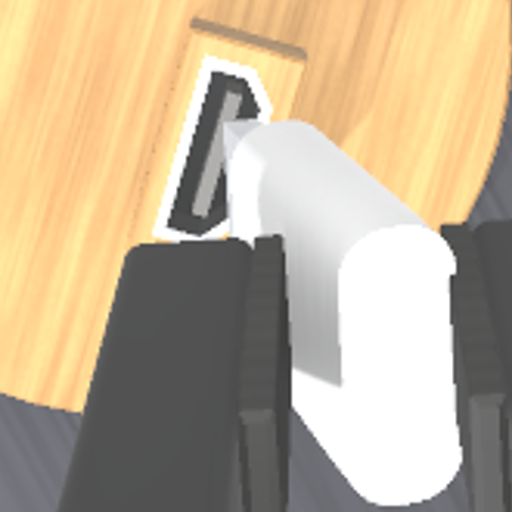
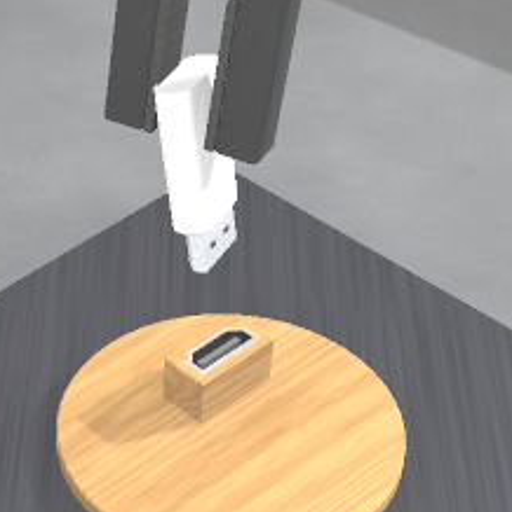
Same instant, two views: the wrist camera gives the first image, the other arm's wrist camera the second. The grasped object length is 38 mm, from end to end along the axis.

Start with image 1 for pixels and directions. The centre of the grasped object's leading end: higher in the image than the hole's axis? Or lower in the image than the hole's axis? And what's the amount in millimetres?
0.5 mm lower
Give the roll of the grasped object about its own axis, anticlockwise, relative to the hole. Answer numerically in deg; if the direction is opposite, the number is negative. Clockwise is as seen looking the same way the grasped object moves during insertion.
20
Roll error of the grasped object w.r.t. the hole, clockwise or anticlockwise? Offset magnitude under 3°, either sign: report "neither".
Anticlockwise
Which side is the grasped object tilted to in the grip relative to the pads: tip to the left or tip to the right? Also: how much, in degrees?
15° left
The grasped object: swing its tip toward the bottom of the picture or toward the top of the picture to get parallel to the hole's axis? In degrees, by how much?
5° down
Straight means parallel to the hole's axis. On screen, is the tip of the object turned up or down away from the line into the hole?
up
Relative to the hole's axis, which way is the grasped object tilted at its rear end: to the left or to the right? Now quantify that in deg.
13° right
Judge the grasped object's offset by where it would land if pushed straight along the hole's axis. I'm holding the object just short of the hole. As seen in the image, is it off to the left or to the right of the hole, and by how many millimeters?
To the right, 3.2 mm
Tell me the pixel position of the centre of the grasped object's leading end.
[255, 206]
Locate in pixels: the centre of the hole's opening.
[216, 156]
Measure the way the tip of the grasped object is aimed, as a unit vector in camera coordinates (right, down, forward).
[-0.31, -0.14, 0.94]
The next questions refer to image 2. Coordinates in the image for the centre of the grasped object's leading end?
[211, 255]
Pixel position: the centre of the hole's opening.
[219, 347]
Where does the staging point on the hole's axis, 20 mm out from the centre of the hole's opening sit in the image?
[224, 273]
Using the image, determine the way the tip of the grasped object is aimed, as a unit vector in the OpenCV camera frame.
[0.22, 0.83, 0.51]
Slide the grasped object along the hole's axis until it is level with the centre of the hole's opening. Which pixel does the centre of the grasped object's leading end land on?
[206, 341]
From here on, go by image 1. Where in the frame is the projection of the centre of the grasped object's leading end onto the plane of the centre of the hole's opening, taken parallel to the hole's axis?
[252, 161]
